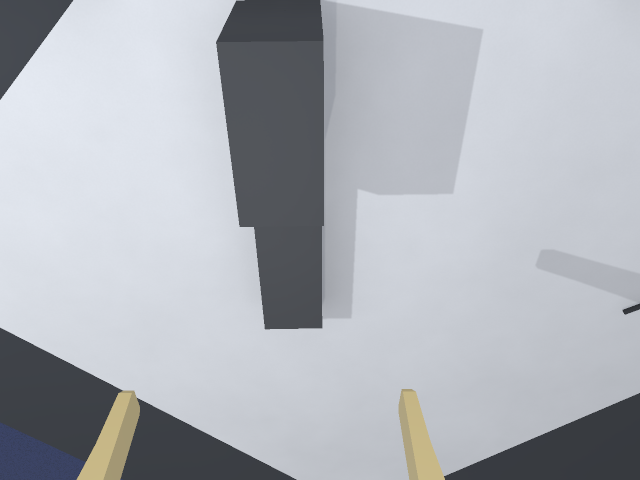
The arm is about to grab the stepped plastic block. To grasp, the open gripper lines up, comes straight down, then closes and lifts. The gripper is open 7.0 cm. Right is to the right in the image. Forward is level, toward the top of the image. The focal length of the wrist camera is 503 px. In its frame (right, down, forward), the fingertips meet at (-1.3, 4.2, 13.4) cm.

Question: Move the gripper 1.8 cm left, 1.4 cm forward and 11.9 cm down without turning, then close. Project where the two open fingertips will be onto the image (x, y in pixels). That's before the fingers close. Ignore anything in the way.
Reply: (160, 145) and (322, 146)

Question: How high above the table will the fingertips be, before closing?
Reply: 1.2 cm

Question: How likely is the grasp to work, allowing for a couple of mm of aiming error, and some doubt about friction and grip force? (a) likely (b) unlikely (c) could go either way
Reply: c

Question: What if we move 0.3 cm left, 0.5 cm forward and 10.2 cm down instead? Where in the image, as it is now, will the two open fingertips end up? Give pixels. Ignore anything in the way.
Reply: (193, 184) and (359, 184)

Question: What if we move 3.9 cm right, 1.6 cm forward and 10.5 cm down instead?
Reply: (291, 156) and (459, 157)

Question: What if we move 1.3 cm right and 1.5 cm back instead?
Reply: (193, 430) and (438, 428)

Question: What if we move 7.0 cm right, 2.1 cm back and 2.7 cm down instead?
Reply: (381, 363) and (587, 362)
